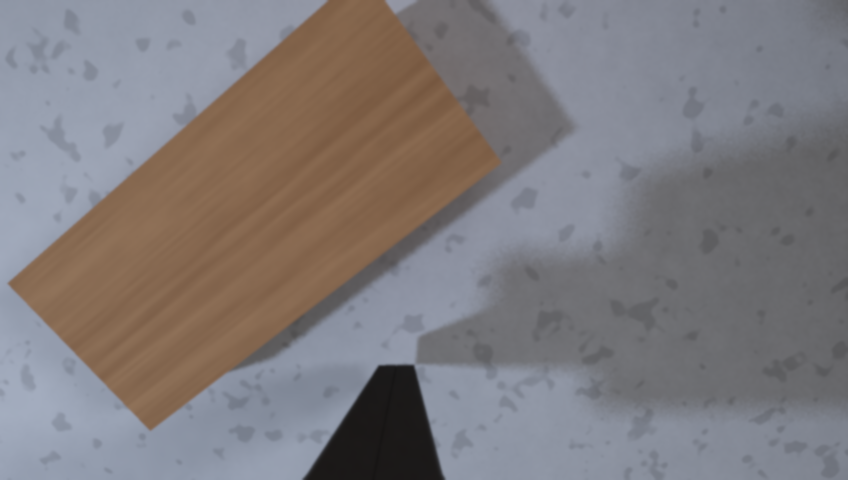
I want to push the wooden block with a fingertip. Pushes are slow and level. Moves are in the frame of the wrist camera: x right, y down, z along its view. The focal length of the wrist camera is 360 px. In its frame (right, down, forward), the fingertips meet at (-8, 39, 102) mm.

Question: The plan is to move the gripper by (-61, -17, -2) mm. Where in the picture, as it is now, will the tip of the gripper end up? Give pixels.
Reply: (178, 317)

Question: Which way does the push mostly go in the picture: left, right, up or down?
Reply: left

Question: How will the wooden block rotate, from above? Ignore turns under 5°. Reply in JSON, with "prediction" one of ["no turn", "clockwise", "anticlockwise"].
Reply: {"prediction": "clockwise"}

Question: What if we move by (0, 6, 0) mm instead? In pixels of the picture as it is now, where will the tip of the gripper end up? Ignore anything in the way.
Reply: (397, 397)
